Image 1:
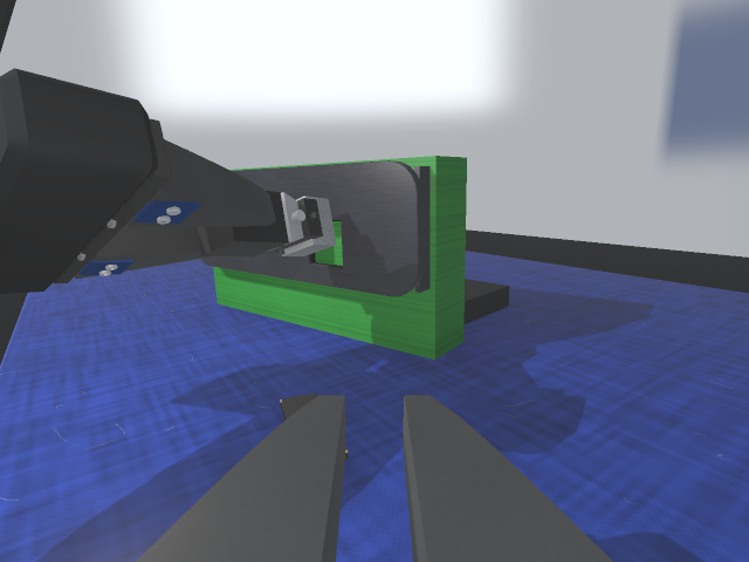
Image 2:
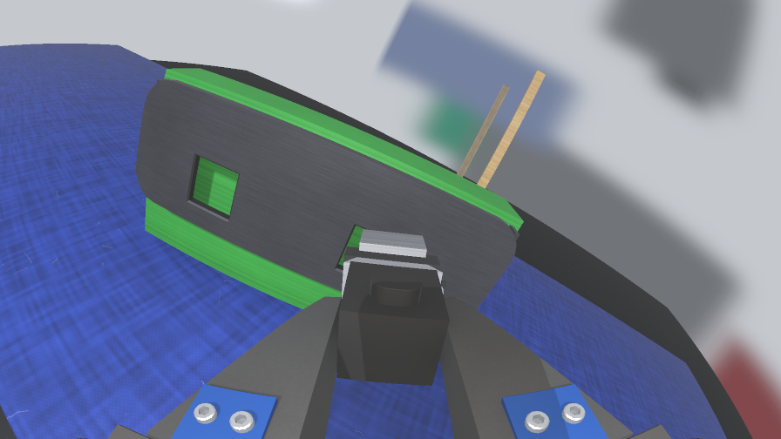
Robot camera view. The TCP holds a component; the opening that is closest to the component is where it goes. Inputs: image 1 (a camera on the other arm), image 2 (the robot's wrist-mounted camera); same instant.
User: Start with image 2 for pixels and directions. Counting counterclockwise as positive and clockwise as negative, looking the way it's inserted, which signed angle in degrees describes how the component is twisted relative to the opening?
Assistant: 18°
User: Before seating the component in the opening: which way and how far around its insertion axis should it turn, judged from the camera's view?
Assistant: clockwise 18°
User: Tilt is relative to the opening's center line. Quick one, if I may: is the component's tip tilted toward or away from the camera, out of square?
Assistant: Away
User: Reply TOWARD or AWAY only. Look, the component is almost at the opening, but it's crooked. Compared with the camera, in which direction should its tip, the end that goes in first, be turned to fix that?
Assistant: TOWARD
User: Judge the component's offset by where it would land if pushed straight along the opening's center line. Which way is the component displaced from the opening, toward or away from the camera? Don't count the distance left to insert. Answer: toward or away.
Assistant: toward
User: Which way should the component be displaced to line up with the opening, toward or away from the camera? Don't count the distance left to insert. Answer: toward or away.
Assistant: away
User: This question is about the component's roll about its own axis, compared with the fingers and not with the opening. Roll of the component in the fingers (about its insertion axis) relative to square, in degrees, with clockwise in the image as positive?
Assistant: 7°
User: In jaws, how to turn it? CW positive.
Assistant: -7°
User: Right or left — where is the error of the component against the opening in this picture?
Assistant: Right
